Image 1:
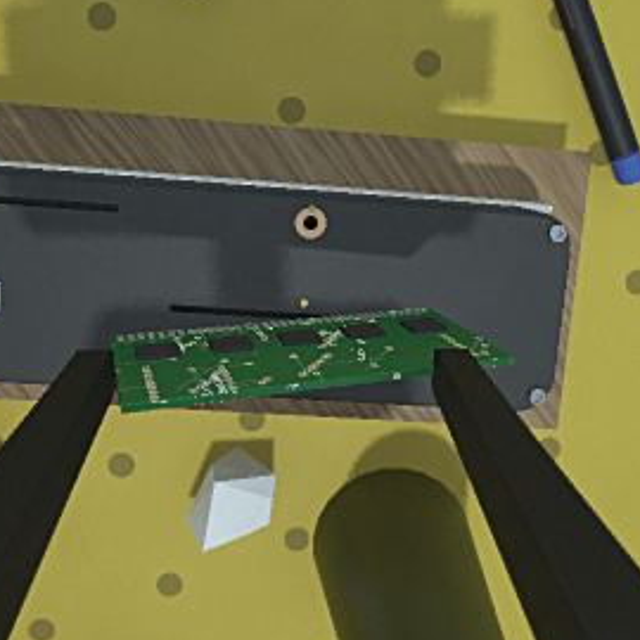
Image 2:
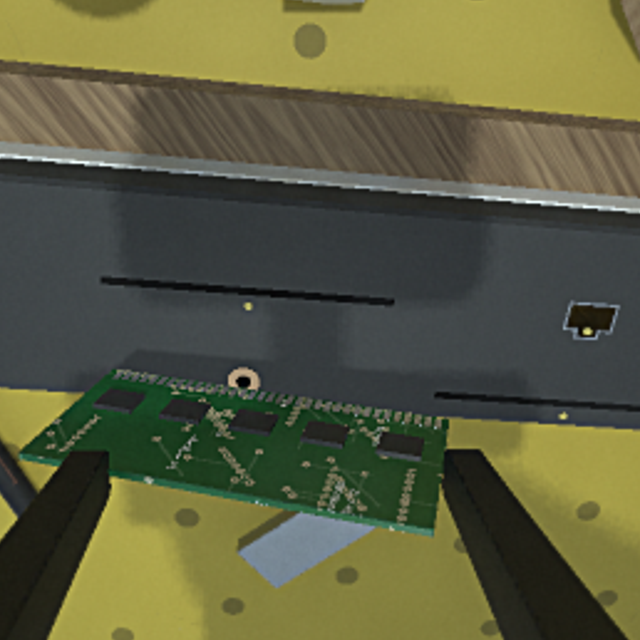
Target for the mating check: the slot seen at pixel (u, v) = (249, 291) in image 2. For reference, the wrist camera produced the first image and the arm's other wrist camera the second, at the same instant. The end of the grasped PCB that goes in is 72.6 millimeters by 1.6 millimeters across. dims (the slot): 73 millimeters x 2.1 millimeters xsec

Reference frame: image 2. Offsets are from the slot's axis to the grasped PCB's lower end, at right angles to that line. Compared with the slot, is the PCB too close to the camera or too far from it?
Too far
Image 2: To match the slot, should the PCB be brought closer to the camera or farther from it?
Closer
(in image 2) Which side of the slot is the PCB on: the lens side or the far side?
the far side
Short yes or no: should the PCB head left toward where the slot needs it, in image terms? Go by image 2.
Yes
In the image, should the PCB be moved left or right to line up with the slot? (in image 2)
Left
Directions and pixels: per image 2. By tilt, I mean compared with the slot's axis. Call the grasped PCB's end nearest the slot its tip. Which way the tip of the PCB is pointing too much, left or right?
It points too much to the right.
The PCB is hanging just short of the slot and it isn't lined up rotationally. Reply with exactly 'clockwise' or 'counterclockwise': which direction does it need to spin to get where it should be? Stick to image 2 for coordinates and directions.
clockwise
